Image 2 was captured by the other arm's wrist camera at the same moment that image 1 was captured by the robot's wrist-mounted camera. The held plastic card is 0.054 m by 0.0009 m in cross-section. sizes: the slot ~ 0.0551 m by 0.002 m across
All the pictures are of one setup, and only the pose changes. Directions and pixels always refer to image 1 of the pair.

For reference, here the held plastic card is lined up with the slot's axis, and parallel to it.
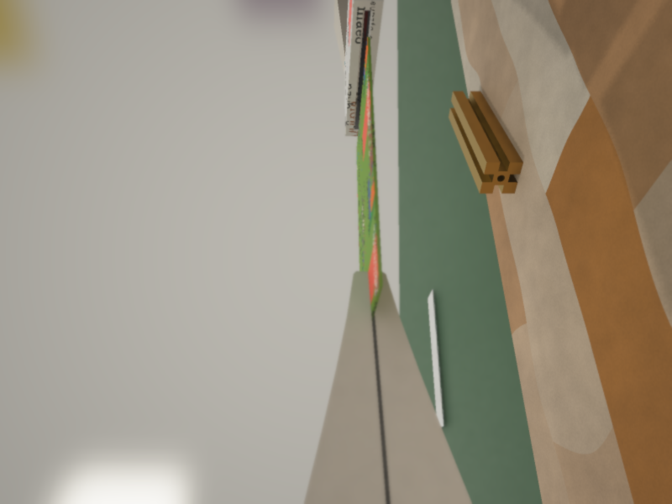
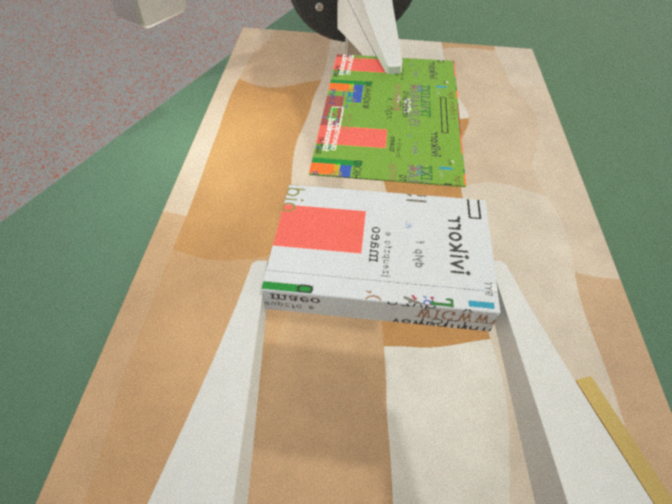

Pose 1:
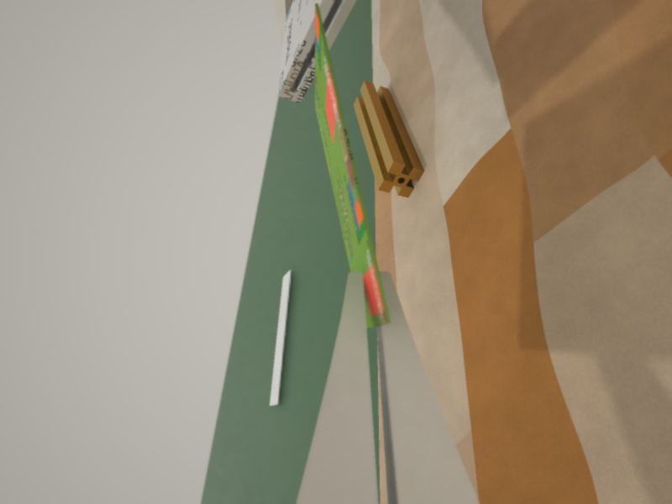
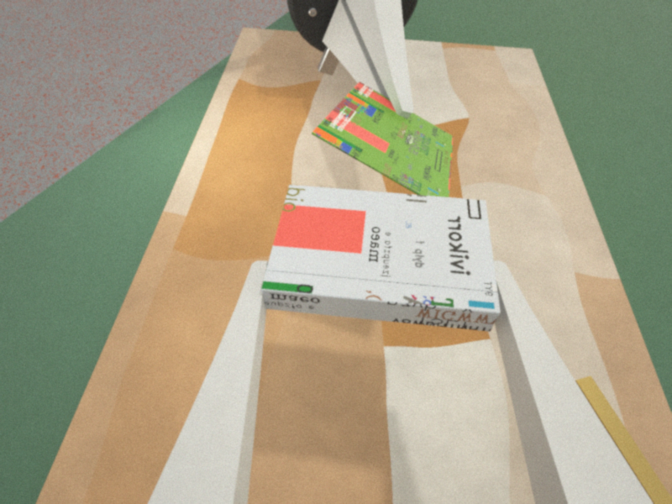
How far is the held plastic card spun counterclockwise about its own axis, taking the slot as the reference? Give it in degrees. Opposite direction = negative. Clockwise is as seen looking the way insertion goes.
23
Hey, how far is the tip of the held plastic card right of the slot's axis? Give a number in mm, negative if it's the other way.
-0.6
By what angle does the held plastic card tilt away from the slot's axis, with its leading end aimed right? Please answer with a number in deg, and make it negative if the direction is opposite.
-14
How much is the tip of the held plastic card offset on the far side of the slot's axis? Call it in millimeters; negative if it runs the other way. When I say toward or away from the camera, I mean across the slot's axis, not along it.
-2.7
